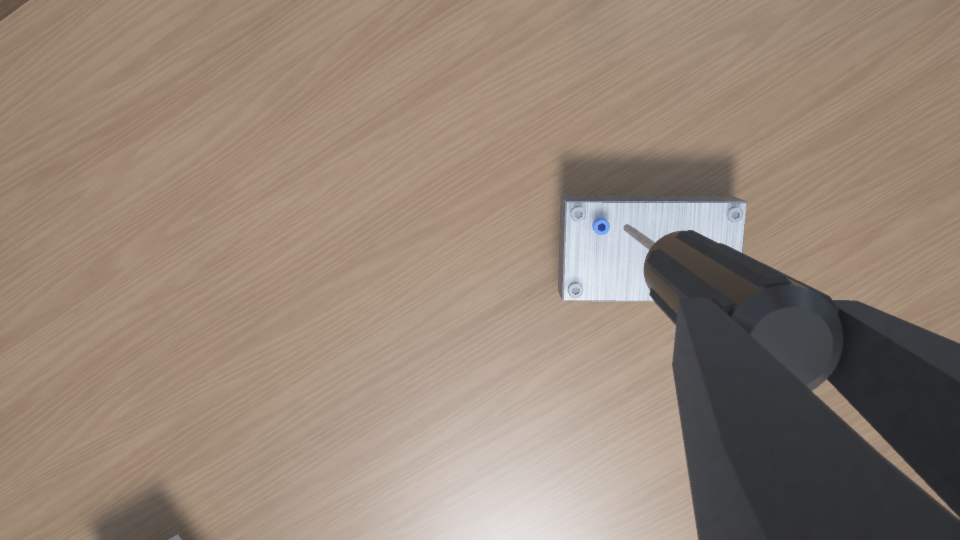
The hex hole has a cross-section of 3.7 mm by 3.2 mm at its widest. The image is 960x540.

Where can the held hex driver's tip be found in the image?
(627, 227)
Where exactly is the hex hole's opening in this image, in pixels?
(601, 227)
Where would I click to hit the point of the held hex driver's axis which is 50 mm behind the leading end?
(655, 248)
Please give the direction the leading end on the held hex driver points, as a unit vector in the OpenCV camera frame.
[0.03, -0.18, 0.98]
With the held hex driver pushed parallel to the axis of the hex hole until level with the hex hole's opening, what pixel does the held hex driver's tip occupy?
(608, 211)
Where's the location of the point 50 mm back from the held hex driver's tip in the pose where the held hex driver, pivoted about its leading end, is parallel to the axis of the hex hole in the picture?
(659, 256)
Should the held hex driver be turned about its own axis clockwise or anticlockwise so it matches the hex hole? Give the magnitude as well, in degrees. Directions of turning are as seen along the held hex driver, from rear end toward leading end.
Unclear from this view: somewhere between 12° clockwise and 21° anticlockwise. I'd look again from closer, or from another side.
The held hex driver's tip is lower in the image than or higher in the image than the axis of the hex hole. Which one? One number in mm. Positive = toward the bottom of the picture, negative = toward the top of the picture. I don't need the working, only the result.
-6.9
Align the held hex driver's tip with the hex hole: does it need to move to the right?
no
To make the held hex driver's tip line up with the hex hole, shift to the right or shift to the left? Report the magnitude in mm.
left, 2.4 mm
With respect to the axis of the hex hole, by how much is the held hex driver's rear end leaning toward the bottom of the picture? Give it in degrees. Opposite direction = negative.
-3
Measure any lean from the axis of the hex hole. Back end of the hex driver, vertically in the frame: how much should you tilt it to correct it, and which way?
3°, down
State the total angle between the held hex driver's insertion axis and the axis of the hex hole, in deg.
3°
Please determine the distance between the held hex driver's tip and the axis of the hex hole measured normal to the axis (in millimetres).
7.3 mm
